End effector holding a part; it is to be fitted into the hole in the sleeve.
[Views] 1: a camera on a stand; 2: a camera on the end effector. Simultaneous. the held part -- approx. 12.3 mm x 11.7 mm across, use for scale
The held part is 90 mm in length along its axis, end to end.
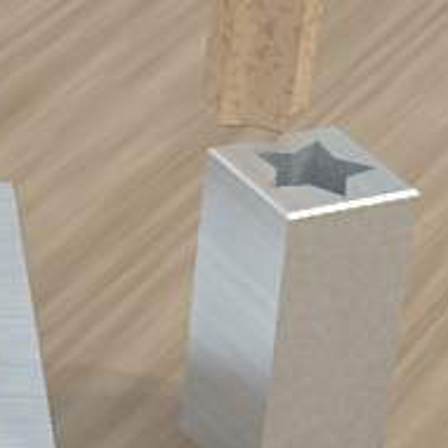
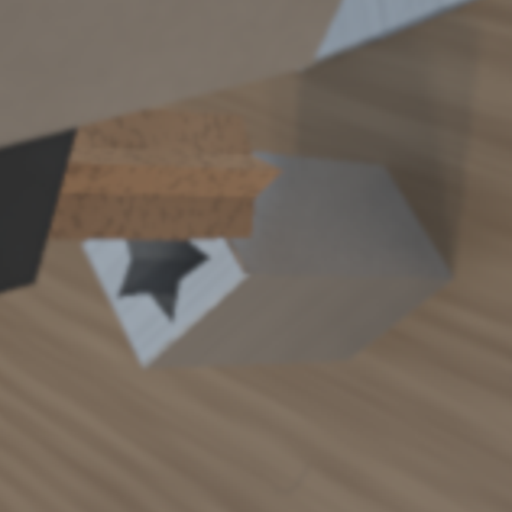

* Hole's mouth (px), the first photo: (312, 168)
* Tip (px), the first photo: (252, 116)
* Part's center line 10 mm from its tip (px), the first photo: (264, 34)
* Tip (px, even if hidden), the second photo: (236, 180)
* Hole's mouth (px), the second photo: (158, 258)
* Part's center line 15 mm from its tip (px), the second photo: (132, 176)
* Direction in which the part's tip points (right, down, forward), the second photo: [0.78, -0.05, 0.63]
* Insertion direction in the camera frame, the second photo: [0.79, -0.01, 0.62]
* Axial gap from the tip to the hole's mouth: 0.3 mm
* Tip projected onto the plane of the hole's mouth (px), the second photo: (238, 180)
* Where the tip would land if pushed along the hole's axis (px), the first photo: (252, 118)

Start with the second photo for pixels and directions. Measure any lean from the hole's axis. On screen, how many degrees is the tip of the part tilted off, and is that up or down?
2°, up

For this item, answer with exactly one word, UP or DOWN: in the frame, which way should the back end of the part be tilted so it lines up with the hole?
UP

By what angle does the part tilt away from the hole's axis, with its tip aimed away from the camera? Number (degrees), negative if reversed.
+1

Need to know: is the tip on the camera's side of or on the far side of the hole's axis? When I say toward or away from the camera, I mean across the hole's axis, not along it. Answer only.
Camera's side

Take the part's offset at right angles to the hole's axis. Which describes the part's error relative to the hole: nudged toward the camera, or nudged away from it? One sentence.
It's nudged toward the camera.

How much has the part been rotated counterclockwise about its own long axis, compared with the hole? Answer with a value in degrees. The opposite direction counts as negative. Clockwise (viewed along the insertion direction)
+5

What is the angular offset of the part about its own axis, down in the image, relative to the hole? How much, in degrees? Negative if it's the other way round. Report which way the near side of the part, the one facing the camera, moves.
-5

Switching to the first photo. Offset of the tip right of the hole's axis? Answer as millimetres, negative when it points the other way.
-7.4

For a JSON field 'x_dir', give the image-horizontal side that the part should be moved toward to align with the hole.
right
